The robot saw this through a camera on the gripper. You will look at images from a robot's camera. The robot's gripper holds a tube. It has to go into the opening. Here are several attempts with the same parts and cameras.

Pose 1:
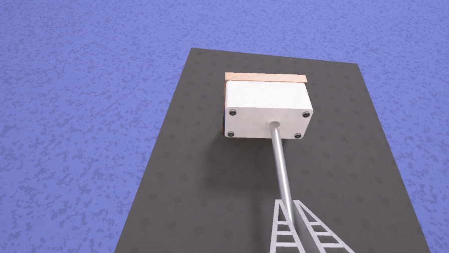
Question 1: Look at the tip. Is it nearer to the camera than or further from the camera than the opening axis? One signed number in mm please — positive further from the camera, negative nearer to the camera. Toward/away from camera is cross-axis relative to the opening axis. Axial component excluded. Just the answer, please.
+2.6
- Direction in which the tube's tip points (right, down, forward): [0.00, -0.76, 0.65]

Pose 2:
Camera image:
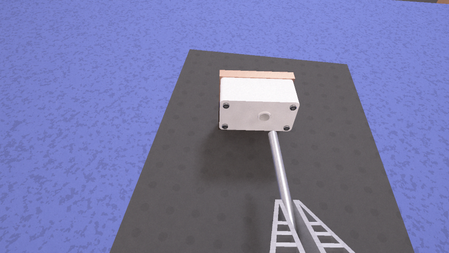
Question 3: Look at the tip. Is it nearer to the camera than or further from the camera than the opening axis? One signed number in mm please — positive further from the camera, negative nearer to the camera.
-2.7
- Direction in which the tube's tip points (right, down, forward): [-0.02, -0.72, 0.69]

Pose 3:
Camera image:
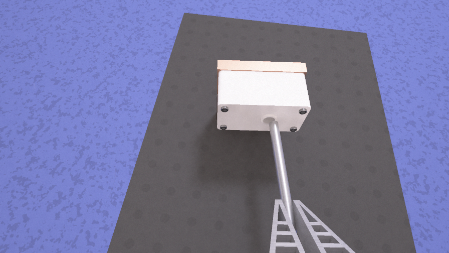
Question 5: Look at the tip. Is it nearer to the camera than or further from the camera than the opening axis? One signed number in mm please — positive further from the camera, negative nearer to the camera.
+2.5
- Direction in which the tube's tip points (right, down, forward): [-0.04, -0.86, 0.50]

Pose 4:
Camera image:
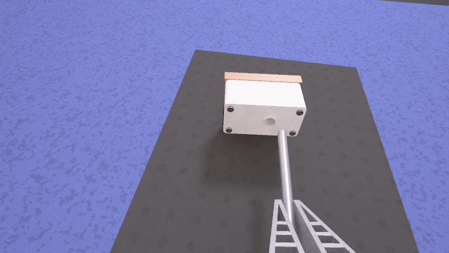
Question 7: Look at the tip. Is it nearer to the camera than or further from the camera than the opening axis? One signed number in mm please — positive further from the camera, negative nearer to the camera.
-0.9
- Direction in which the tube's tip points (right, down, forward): [0.09, -0.74, 0.67]

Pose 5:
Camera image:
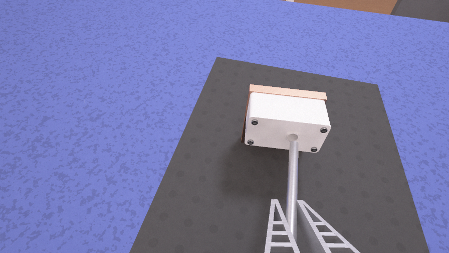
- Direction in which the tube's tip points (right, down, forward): [0.24, -0.58, 0.78]

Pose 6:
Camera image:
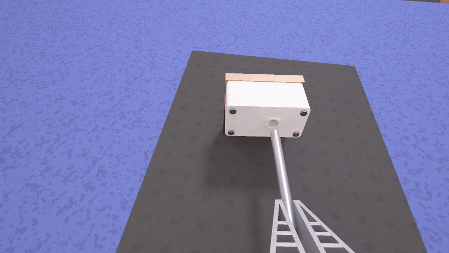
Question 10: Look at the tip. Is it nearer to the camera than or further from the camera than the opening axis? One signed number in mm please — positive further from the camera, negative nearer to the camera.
0.0
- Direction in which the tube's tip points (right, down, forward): [0.00, -0.74, 0.67]
